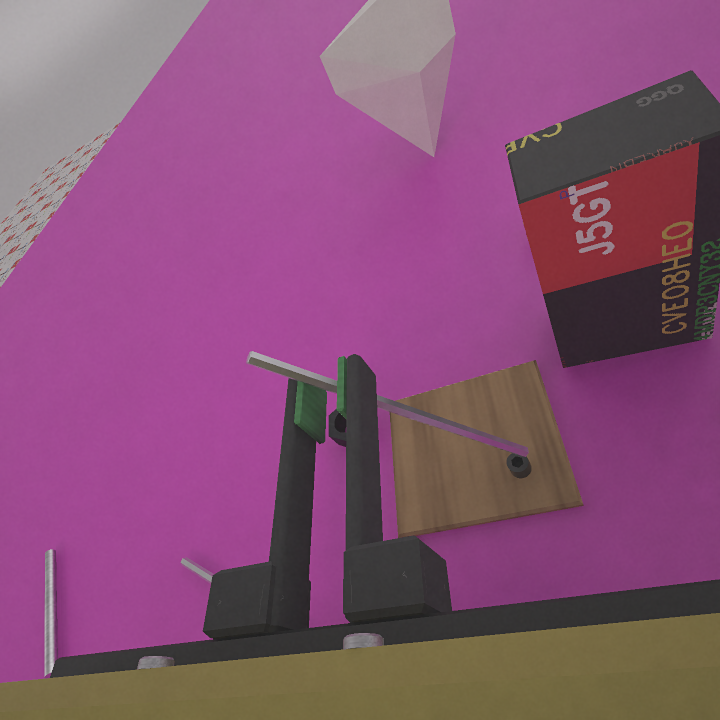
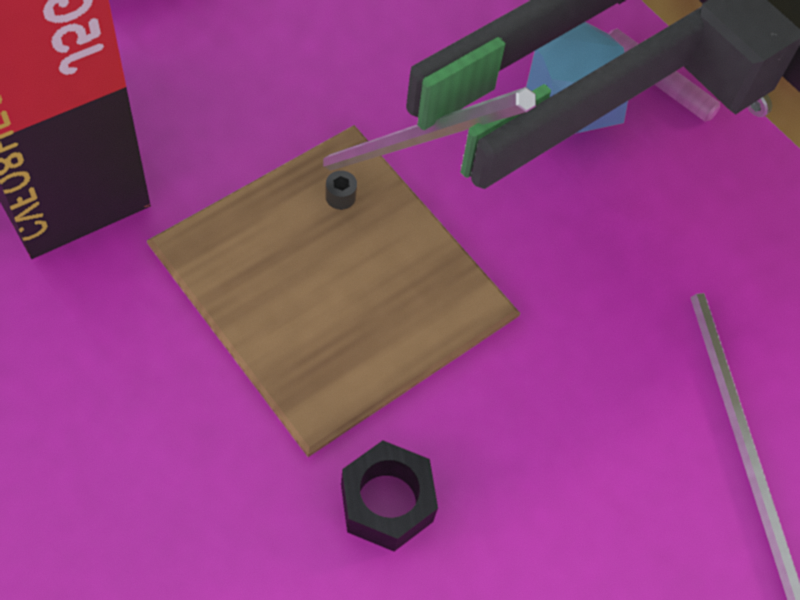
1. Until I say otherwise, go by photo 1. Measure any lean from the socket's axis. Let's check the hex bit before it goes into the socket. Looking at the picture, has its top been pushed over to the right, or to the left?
Left
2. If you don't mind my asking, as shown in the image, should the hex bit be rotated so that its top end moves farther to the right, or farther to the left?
Its top end should move 32° farther to the right.
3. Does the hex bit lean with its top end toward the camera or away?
away
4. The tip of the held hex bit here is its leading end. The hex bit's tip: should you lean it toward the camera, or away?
away
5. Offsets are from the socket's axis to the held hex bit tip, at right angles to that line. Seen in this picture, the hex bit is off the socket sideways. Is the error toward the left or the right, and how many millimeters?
Toward the right, 3.3 mm
